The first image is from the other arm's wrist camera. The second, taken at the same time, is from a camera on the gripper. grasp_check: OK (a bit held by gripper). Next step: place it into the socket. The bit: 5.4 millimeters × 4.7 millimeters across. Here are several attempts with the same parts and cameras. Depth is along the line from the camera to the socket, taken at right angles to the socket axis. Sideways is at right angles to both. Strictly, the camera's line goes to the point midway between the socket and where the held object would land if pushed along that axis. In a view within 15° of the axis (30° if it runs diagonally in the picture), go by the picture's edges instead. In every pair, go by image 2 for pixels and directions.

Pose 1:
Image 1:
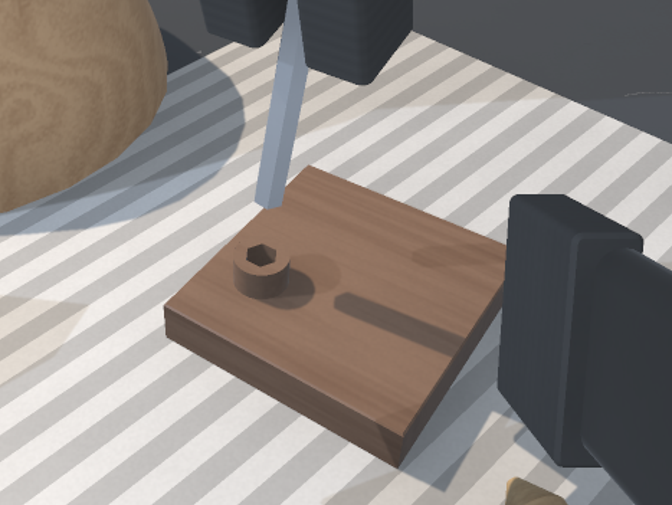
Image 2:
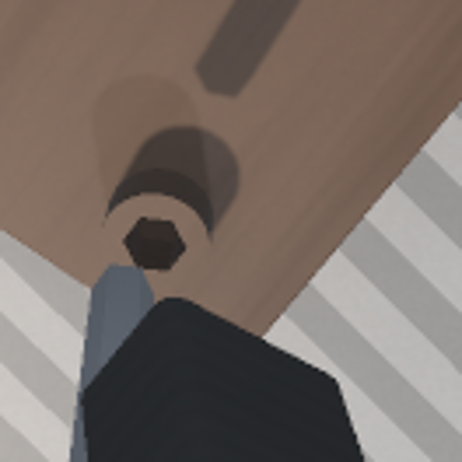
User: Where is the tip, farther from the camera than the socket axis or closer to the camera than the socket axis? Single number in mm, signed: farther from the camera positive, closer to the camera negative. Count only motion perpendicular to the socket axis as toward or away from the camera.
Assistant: -0.7
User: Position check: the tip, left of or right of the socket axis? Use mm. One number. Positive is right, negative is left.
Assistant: -1.8
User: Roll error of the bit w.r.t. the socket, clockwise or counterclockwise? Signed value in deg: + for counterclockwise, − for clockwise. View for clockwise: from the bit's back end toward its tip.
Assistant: -1
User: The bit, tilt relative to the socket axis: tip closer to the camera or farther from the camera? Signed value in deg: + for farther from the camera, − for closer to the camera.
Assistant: 7
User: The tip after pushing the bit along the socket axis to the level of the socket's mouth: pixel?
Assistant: (137, 233)

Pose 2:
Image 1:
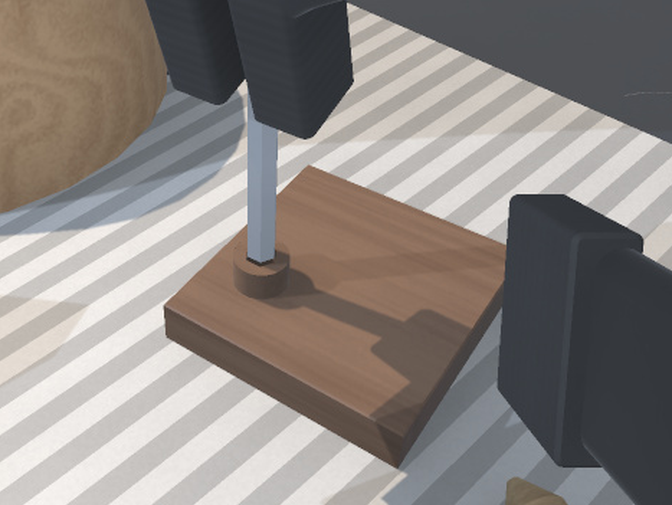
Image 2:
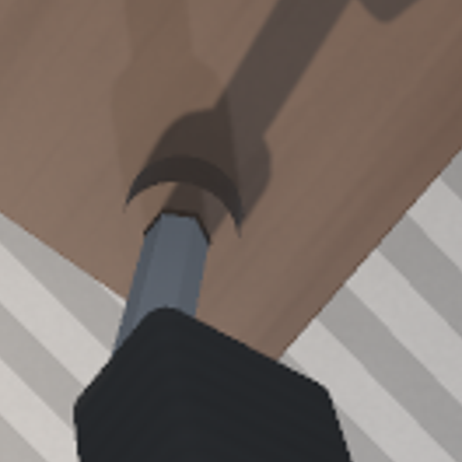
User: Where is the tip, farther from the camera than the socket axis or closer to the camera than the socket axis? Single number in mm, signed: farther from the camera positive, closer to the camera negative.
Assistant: 0.0
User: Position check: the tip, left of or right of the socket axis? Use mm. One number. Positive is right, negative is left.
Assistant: 0.0
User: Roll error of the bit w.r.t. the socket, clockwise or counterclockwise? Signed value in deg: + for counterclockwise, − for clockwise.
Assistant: 0
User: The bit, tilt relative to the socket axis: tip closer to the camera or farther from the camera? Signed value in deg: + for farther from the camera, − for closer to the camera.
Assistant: 0
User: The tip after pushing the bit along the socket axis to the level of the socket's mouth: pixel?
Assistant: (177, 237)

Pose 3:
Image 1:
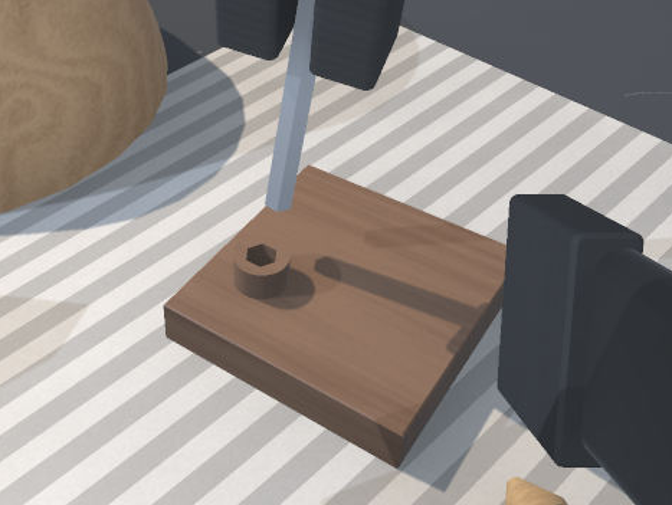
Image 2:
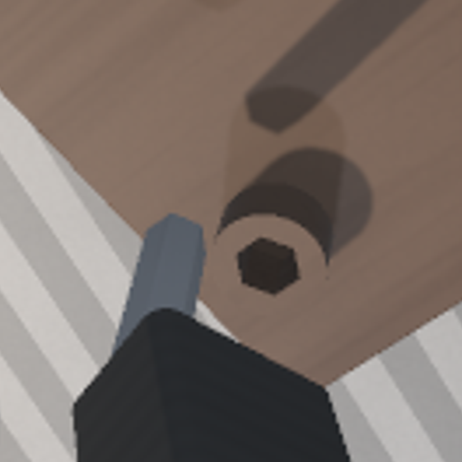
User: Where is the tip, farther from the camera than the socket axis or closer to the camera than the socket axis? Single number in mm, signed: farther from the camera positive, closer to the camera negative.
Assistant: -2.9
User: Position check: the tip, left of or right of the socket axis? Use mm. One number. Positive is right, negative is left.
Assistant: -8.0
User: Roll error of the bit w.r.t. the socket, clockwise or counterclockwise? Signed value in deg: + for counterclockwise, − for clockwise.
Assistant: -3
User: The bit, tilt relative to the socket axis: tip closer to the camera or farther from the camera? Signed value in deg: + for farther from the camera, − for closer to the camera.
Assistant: 6
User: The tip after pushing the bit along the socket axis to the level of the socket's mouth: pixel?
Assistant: (187, 210)

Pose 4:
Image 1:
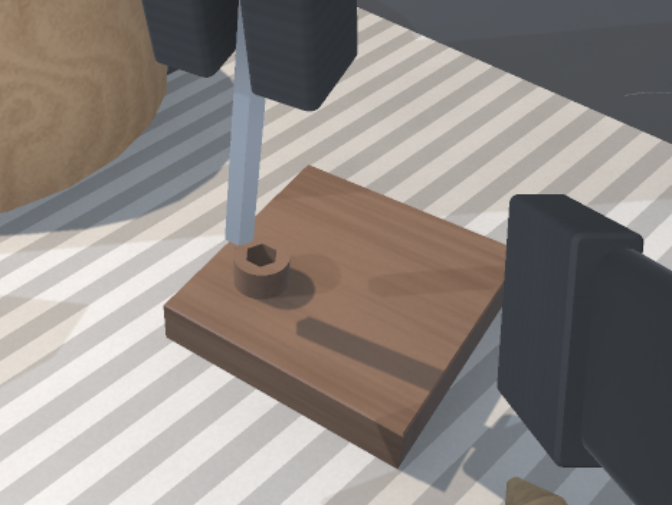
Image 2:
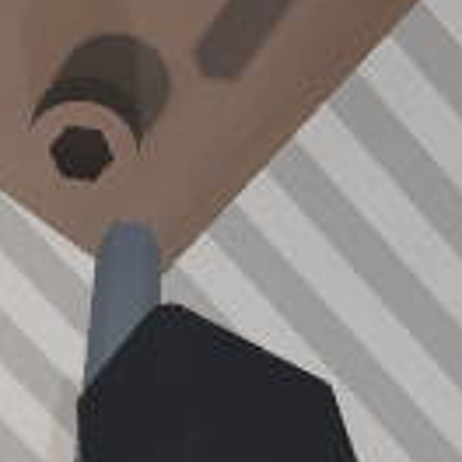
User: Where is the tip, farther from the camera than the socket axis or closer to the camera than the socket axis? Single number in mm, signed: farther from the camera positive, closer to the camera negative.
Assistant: 3.4
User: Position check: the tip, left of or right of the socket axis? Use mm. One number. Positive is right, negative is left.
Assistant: 5.5
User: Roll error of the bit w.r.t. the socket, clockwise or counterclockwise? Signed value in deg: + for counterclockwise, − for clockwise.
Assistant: 4
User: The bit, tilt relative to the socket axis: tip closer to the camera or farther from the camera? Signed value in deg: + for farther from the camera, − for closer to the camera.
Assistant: 3
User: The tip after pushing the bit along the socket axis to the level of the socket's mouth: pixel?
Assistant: (135, 197)

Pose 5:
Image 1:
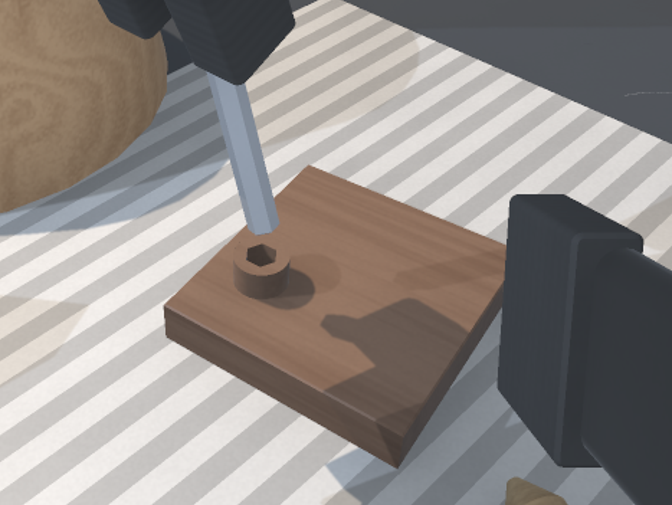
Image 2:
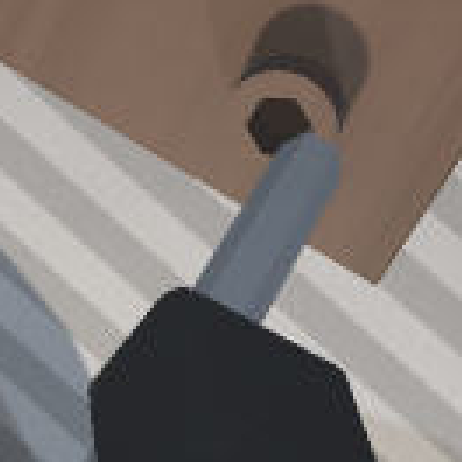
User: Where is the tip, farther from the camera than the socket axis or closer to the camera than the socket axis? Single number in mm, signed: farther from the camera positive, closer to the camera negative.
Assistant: -2.3
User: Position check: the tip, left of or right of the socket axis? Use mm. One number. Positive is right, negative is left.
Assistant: 3.6
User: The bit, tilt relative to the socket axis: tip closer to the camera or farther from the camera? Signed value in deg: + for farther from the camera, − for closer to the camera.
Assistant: -17
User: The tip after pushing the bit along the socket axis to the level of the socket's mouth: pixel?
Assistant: (328, 121)
